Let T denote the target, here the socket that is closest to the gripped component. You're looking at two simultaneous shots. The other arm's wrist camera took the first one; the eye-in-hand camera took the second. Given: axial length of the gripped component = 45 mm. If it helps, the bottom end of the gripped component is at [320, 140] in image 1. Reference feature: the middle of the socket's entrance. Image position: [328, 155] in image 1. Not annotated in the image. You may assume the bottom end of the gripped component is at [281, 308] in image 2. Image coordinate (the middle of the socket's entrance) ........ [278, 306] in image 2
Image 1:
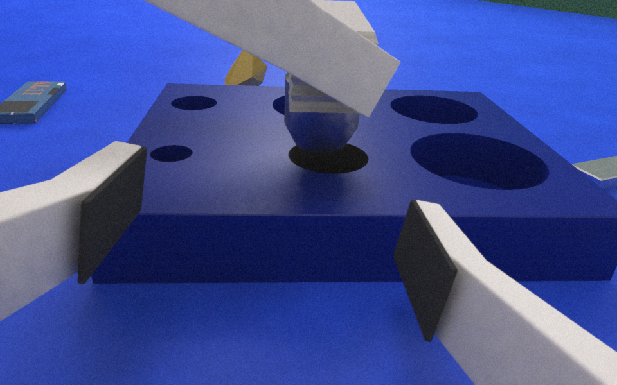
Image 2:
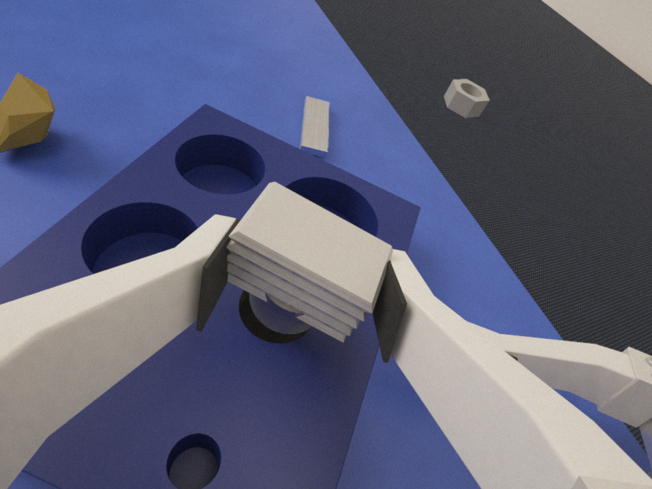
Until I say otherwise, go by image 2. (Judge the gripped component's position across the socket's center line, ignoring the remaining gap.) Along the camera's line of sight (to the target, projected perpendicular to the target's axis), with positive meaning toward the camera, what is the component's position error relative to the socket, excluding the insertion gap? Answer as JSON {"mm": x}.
{"mm": 4}
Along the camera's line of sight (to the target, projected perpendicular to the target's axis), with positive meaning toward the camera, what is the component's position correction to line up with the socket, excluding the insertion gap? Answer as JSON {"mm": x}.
{"mm": -4}
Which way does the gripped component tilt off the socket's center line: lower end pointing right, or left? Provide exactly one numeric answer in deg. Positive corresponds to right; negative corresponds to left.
-4
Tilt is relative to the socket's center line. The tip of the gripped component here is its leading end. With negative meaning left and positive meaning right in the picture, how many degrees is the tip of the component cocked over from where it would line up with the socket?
-4°
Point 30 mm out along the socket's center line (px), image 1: [334, 76]
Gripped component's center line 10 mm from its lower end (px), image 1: [321, 115]
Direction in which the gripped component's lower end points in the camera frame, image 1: [-0.05, 0.84, 0.55]
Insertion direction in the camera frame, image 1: [-0.05, 0.88, 0.48]
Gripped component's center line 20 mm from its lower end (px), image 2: [296, 281]
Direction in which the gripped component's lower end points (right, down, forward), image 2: [-0.35, 0.55, 0.76]
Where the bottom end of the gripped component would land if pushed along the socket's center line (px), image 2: [278, 316]
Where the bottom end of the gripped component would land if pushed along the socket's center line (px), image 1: [319, 157]
